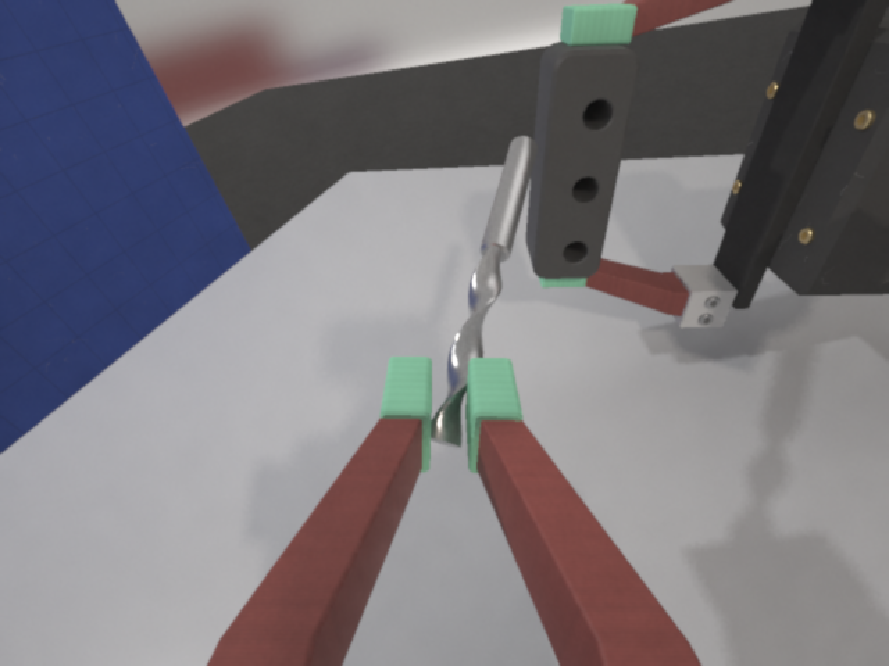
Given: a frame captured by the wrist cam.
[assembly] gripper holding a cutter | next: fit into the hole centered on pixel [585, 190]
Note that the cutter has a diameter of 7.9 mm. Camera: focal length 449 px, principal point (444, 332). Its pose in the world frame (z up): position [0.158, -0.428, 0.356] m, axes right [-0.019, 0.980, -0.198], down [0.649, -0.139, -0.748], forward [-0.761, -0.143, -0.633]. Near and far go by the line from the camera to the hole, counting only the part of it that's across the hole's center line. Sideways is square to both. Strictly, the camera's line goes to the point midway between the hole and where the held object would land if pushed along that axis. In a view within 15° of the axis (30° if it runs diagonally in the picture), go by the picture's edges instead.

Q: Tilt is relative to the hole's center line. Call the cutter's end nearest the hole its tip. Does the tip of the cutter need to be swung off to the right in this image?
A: No.
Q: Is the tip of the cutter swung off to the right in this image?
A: Yes.
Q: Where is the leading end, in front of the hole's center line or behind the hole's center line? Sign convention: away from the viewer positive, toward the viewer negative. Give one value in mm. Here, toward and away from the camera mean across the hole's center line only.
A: -23
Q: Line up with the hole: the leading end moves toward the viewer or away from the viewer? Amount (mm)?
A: away, 23 mm
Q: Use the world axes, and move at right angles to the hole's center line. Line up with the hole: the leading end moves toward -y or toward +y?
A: +y
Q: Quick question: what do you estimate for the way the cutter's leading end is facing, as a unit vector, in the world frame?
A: [-0.89, 0.32, 0.33]
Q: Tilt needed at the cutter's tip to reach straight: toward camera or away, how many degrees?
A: Away, 14°
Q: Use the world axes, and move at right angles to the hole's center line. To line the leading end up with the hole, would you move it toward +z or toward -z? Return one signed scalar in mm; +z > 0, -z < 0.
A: -18
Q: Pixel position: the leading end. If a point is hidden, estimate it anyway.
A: (524, 145)
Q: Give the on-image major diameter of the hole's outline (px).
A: 29 px
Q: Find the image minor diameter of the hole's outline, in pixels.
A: 24 px
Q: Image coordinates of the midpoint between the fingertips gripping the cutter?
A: (449, 386)
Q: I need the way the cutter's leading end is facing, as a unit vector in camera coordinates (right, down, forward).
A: [0.26, -0.87, 0.42]
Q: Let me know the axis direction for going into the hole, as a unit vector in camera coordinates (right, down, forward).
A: [0.03, -0.61, 0.79]
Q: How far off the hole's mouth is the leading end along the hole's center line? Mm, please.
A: 3 mm
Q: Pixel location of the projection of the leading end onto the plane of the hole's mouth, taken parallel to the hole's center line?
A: (523, 142)
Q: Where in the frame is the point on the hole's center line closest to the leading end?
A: (588, 194)
